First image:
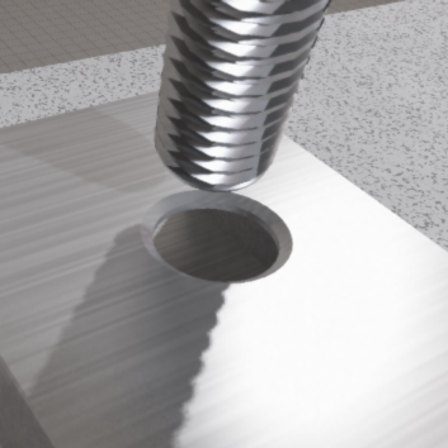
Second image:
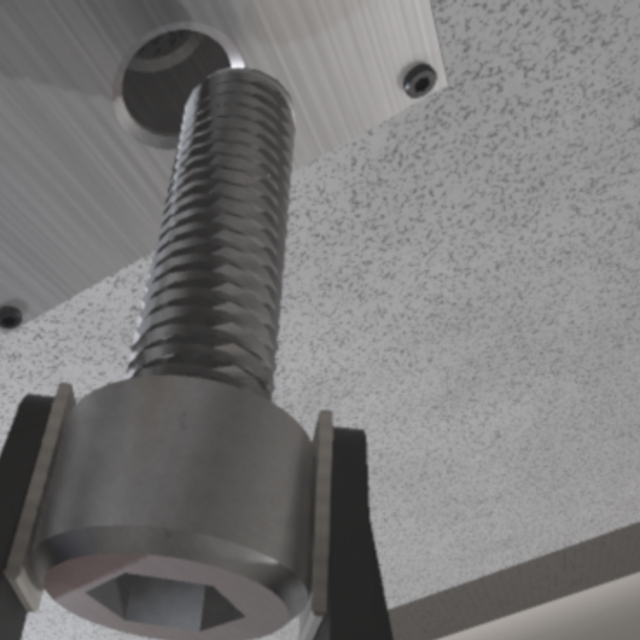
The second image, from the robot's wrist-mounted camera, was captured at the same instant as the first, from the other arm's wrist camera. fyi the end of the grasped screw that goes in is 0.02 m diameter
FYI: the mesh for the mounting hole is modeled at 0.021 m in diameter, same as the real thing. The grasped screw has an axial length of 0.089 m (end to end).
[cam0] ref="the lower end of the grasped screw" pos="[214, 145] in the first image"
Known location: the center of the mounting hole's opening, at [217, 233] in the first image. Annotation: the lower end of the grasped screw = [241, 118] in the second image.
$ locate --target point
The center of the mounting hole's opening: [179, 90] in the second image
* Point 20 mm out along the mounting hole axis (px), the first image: [235, 121]
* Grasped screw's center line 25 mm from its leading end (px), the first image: [243, 18]
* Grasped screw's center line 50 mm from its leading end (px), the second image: [207, 333]
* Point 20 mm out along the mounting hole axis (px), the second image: [204, 160]
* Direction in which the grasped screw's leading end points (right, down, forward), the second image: [0.12, -0.84, 0.54]
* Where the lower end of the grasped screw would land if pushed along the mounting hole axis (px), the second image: [225, 81]
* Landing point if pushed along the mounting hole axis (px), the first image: [205, 201]

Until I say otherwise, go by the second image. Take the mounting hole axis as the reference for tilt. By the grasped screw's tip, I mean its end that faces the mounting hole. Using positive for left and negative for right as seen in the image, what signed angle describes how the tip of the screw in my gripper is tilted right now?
-18.4°

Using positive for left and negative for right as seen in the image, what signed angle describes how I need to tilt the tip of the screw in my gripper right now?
18.4°

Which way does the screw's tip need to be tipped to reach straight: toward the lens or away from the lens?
Toward the lens, by 8.2°.

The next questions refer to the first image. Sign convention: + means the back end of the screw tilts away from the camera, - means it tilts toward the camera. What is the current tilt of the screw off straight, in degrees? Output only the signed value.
-19.8

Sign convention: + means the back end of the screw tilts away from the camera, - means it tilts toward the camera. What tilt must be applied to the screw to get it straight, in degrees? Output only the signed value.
+19.8
